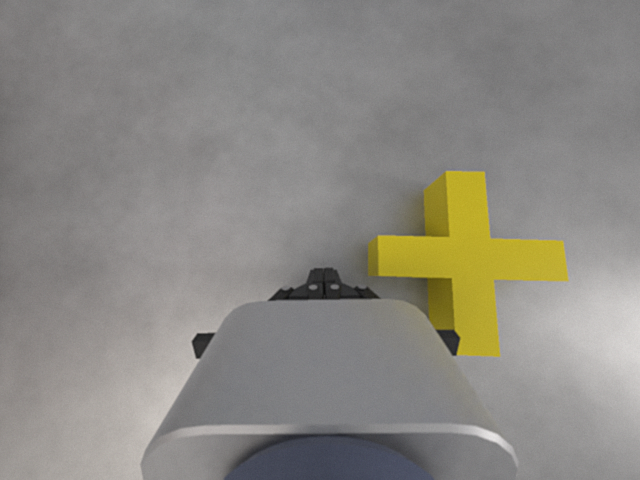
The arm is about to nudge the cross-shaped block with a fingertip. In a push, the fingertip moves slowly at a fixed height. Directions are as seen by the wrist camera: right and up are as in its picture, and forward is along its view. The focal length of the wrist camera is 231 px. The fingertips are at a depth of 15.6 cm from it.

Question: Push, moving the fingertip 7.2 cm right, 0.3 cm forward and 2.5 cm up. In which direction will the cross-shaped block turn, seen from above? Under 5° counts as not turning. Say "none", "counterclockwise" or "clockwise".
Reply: clockwise
